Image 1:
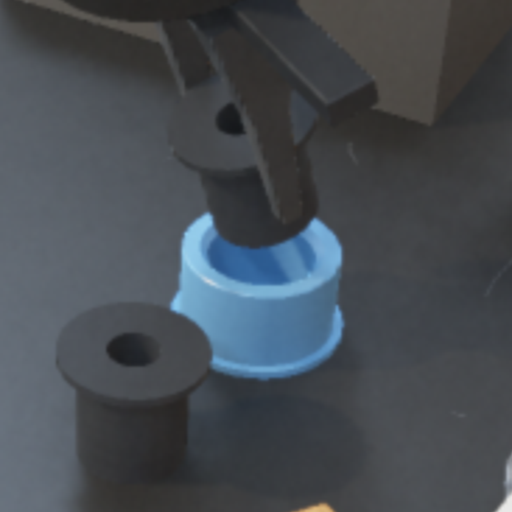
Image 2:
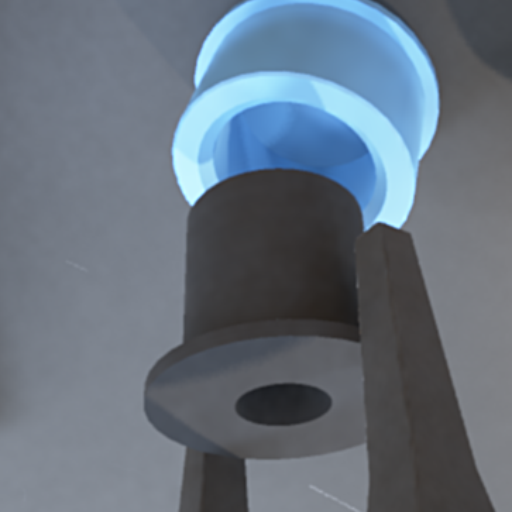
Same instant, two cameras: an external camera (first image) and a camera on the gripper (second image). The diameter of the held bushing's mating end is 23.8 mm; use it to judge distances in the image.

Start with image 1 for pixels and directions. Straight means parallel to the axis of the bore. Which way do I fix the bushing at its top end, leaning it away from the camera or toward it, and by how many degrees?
Away from the camera, 9°
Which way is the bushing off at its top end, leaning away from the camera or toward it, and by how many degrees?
Toward the camera, 9°
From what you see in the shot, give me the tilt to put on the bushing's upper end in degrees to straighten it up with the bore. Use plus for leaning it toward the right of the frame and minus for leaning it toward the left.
14°
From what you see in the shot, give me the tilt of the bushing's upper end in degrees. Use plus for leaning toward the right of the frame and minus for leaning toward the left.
-14°
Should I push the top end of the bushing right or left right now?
Right
